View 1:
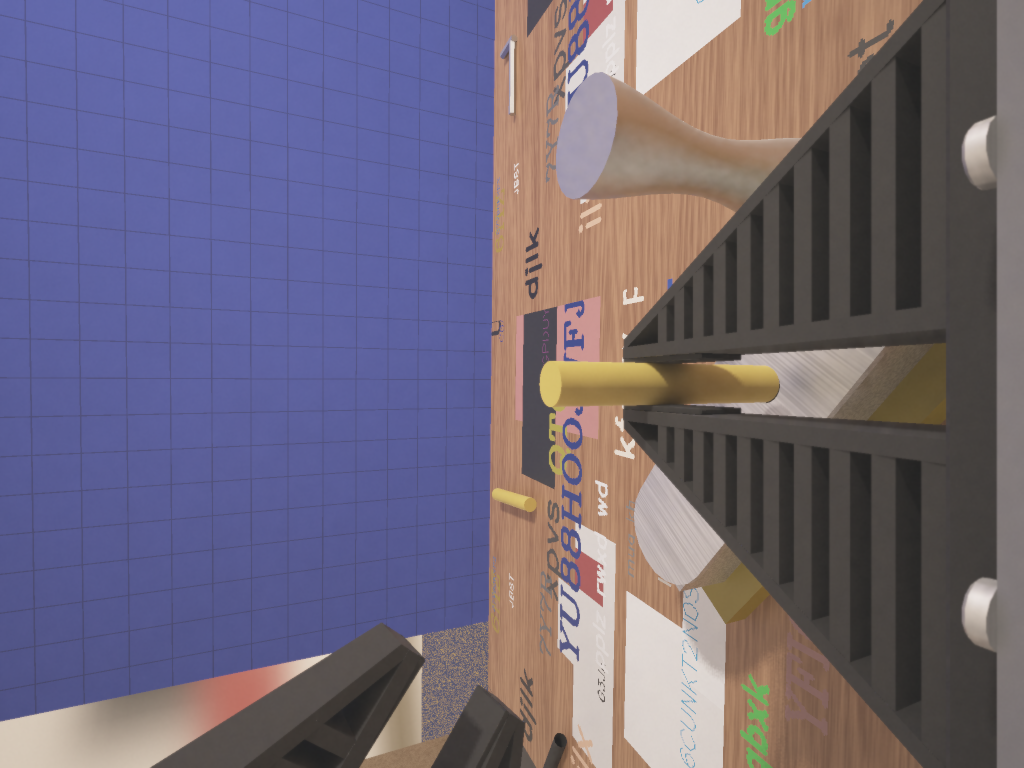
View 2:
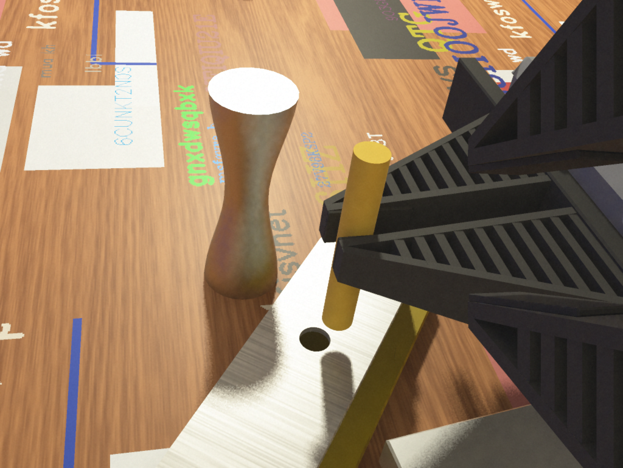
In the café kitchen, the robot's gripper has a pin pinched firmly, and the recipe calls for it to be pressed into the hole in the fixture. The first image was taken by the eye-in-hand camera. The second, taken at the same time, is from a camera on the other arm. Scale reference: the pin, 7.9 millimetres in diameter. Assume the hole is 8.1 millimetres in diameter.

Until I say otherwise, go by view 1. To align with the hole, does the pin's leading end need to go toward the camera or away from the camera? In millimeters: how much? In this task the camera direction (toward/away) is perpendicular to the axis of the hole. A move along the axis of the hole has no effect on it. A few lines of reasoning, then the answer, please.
View 1: tip at (762, 383), hole at (763, 385)
View 2: tip at (337, 318), hole at (314, 339)
Let g be the gap along the axis, d the offset away from view 1's camera, and s the offset downward in view 1
s ≈ -0.4 mm
In view 1 it looks 0.2 mm out along the axis: 0.63 g + 0.77 d = 0.2
In view 2 it looks 6.0 mm out along the axis: 0.65 g - 0.28 d - 0.71 s = 6.0
Solving: g = 6.6 mm, d = -5.1 mm
Answer: 5.1 mm away
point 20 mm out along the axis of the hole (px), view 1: (696, 385)
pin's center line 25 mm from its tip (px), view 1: (669, 383)
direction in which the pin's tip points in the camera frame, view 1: [0.92, 0.00, 0.40]
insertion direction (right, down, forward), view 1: [0.92, 0.00, 0.40]
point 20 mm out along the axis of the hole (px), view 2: (325, 284)
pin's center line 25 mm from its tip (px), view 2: (352, 245)
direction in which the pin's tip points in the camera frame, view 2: [-0.12, 0.75, 0.66]
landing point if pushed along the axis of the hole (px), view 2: (333, 335)
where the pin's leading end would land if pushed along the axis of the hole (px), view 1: (784, 383)
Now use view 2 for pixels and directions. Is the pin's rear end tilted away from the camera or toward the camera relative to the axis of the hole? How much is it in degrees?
0 degrees
